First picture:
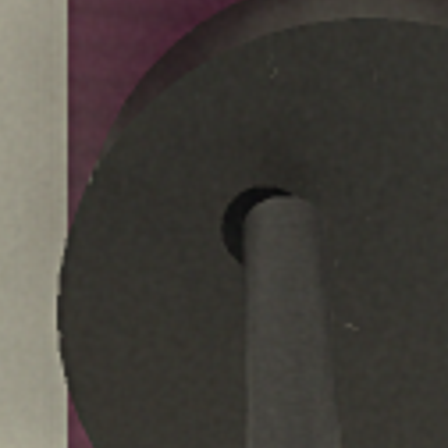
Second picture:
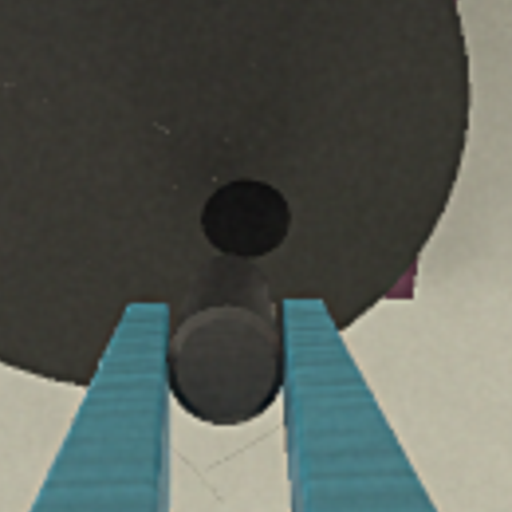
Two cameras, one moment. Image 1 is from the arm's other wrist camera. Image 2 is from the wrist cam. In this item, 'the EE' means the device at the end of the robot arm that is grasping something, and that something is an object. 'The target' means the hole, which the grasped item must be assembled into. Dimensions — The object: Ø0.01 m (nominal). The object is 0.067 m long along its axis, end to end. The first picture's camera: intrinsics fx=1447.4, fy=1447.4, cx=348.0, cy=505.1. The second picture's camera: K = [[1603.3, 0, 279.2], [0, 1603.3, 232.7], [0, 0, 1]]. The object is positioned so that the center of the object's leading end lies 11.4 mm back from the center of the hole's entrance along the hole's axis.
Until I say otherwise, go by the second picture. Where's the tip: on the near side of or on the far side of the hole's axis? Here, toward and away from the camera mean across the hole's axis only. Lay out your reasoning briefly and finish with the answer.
The second picture: tip at (228, 294), hole at (246, 219)
The first picture: tip at (284, 222), hole at (265, 229)
Let g be the gap along the axis, d the offset away from the second picture's camera, and s the offset to the right in the second picture
s ≈ -2.6 mm
In the second picture it looks 9.1 mm out along the axis: 0.47 g + 0.88 d + 0.01 s = 9.1
In the first picture it looks -0.8 mm out along the axis: 0.3 g - 0.95 d + 0.07 s = -0.8
Solving: g = 11.4 mm, d = 4.3 mm
So: far side

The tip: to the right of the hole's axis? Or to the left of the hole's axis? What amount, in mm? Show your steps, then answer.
Tip at (228, 294), hole at (246, 219)
Gap along the axis ≈ 11.4 mm
Pushed straight in, it lands at (227, 249)
Its miss has a component of 20.4 px left
Scale that way ≈ 7.73 px/mm
Offset = 20.4 / 7.73 = 2.6 mm
So: left, 2.6 mm

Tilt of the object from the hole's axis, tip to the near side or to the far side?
far side

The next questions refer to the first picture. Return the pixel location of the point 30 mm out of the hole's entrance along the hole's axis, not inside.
(263, 311)

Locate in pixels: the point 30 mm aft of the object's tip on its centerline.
(292, 412)

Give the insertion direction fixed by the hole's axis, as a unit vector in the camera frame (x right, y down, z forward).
[-0.04, -0.47, 0.88]

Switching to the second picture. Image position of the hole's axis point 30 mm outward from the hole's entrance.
(253, 344)

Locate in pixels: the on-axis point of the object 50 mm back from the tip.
(226, 343)

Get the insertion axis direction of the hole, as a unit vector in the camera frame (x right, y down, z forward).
[-0.04, -0.47, 0.88]

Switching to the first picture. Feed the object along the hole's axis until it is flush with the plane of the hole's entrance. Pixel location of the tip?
(284, 196)

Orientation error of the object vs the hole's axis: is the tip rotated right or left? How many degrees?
left, 1°

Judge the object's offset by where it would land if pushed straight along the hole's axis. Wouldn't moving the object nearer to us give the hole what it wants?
No

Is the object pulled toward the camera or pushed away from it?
pulled
